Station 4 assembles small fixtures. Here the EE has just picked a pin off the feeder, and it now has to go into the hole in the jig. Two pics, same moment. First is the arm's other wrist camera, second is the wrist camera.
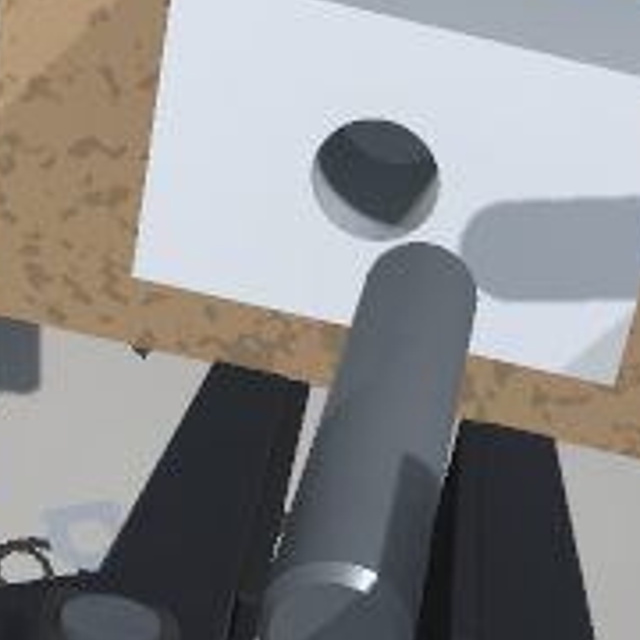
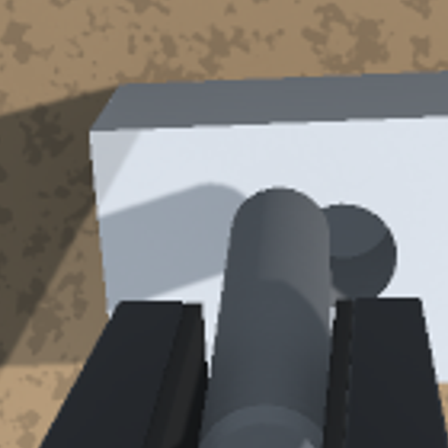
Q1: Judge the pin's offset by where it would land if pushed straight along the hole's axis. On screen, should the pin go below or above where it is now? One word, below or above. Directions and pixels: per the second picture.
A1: below

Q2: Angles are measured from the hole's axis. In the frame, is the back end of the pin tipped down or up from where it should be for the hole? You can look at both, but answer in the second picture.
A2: down

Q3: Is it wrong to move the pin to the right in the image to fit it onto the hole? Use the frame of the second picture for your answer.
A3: No

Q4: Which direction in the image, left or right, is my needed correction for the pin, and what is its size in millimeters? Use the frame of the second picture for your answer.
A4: Right, 6.2 mm

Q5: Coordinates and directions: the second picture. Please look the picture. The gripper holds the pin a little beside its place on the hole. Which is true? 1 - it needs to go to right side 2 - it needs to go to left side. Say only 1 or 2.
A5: 1
